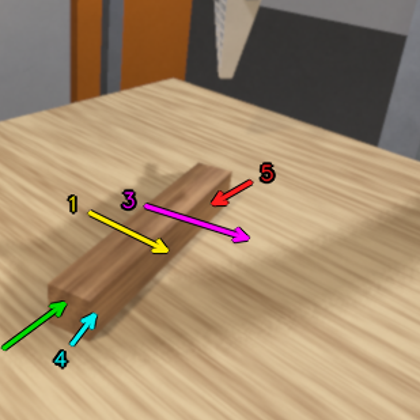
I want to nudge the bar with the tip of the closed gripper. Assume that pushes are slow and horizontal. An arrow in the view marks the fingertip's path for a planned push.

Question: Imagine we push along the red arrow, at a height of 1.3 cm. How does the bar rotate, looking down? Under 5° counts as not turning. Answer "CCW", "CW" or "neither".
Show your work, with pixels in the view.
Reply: The push goes from [250, 182] to [213, 203].
In the view, it goes mostly left.
The center of mass is at [153, 236].
The push's line passes through the center of mass.
Pushing left, through the center of mass, slides it with almost no turn.
Answer: neither
